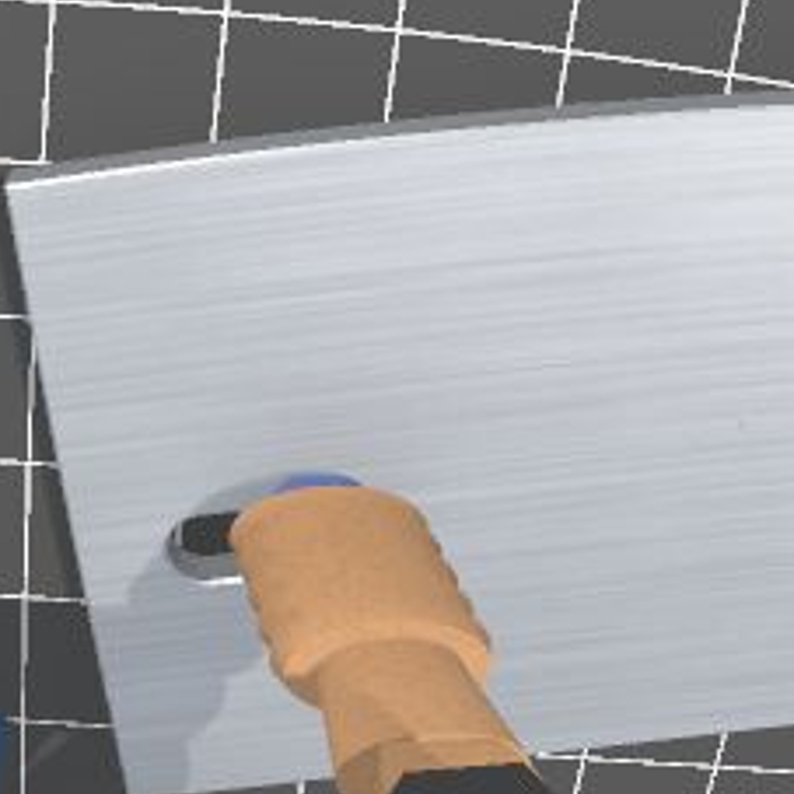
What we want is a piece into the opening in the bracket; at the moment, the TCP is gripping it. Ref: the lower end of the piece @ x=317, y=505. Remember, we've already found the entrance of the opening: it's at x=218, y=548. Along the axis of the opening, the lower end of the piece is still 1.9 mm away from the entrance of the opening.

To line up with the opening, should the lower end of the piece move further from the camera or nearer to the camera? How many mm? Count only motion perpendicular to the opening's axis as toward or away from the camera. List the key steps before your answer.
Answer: Leading end at x=317, y=505, opening at x=218, y=548
Gap along the axis ≈ 1.9 mm
Pushed straight in, it lands at x=317, y=496
Its miss has a component of 51.0 px nearer to the camera
Scale that way ≈ 8.85 px/mm
Offset = 51.0 / 8.85 = 5.8 mm
=> 5.8 mm further
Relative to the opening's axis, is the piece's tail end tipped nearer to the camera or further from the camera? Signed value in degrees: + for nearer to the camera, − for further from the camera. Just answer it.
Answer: 1
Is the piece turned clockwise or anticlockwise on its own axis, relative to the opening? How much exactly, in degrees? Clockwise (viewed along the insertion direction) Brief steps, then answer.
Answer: Across its leading end, its midline runs from x=270, y=506 to x=364, y=505
Matched to the opening, that would run from x=270, y=514 to x=364, y=496
So it's rolled about 11° clockwise
=> 11° clockwise
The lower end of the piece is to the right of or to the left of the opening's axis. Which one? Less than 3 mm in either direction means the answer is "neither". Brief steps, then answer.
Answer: Leading end at x=317, y=505, opening at x=218, y=548
Gap along the axis ≈ 1.9 mm
Pushed straight in, it lands at x=317, y=496
Its miss has a component of 99.2 px to the right
Scale that way ≈ 10.02 px/mm
Offset = 99.2 / 10.02 = 9.9 mm
=> Right
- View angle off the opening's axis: 29°
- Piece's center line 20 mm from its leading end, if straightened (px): x=324, y=609
